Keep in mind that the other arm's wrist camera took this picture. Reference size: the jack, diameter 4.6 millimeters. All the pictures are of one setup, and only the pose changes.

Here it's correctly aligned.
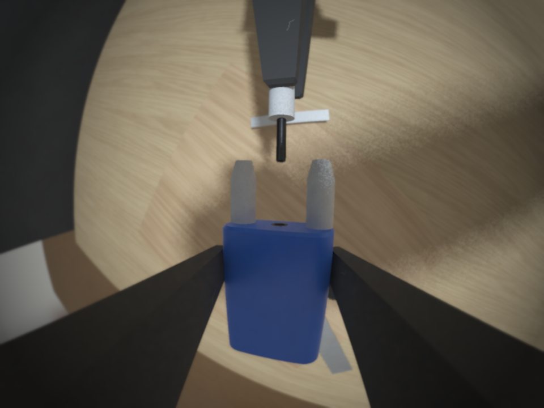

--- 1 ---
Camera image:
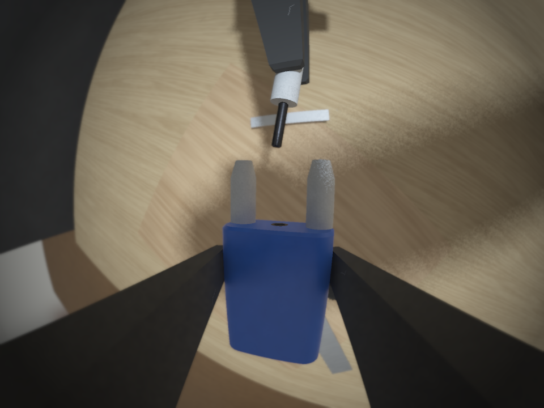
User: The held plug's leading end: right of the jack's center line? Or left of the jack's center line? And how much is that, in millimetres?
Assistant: left, 2 mm

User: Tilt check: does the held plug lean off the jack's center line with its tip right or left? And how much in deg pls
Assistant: left, 8.6°

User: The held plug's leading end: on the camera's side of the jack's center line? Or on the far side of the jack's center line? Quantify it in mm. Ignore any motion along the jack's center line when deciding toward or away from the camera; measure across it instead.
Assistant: camera's side, 4 mm

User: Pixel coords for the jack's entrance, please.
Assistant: [279, 224]

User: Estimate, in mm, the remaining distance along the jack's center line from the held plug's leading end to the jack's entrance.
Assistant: 30 mm

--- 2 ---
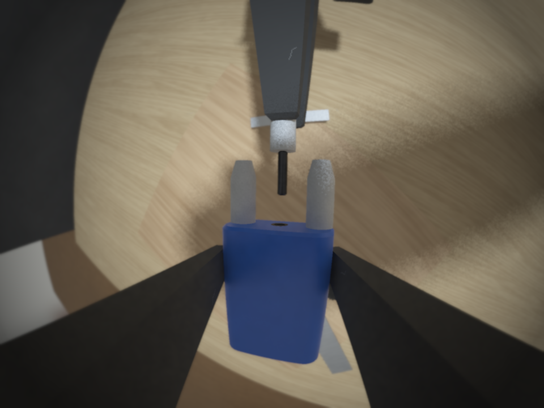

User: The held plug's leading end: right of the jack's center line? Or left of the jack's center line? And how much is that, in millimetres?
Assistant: right, 1 mm

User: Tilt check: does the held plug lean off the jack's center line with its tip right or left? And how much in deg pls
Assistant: 0.0°

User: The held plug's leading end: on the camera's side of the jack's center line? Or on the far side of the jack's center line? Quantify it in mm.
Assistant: far side, 3 mm

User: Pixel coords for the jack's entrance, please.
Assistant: [279, 224]

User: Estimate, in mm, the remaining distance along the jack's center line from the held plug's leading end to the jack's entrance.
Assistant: 12 mm

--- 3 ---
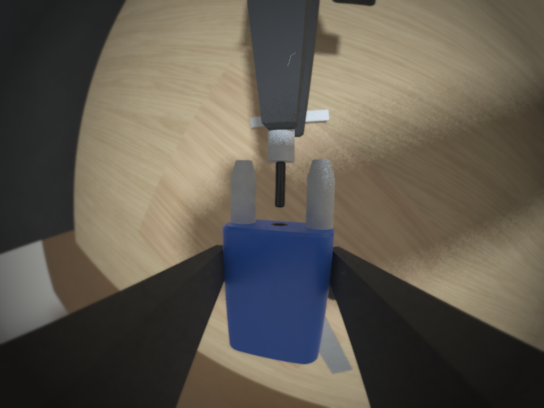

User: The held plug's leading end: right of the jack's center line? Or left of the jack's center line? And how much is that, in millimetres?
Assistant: 0 mm

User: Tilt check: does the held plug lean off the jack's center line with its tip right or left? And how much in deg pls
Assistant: left, 0.2°

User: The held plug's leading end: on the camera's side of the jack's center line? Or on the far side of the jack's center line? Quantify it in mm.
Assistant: 0 mm

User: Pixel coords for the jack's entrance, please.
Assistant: [279, 224]

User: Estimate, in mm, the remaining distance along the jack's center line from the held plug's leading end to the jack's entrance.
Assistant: 7 mm

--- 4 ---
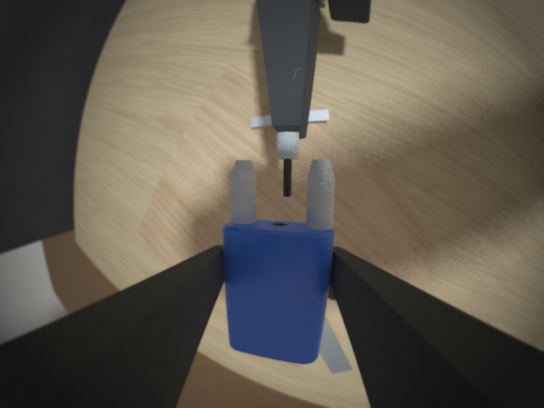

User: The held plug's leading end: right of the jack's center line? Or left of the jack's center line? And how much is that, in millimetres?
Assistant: right, 3 mm

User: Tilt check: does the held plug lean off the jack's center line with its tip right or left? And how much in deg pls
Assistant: right, 0.3°

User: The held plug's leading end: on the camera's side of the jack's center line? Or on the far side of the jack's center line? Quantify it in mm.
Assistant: far side, 18 mm

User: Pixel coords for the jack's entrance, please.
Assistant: [279, 224]

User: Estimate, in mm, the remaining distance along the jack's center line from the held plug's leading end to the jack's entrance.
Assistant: 10 mm

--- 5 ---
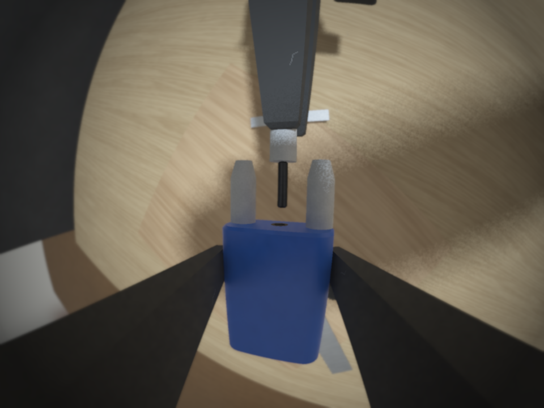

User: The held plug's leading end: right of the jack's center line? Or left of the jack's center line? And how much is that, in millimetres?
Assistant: right, 1 mm

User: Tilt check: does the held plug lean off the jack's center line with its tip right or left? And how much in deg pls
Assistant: 0.0°

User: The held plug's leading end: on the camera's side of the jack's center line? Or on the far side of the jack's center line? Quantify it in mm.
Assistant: camera's side, 1 mm

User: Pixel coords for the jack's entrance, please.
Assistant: [279, 224]

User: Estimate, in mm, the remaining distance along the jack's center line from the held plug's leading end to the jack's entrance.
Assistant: 7 mm

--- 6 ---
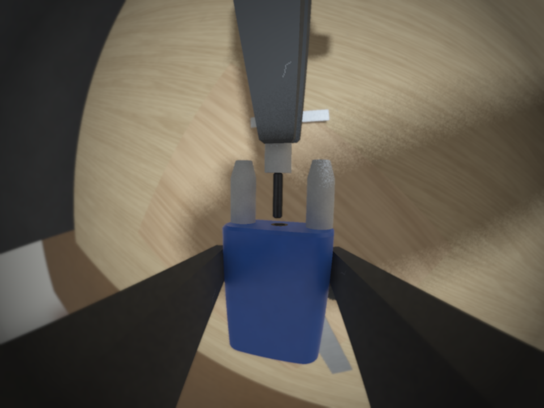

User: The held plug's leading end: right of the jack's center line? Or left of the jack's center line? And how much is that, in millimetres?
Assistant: left, 1 mm

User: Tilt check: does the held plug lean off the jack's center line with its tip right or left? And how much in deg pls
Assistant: right, 0.5°

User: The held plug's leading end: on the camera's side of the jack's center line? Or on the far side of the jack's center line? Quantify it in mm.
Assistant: far side, 1 mm

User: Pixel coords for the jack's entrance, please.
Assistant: [279, 224]

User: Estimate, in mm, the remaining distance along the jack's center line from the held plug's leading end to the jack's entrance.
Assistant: 3 mm
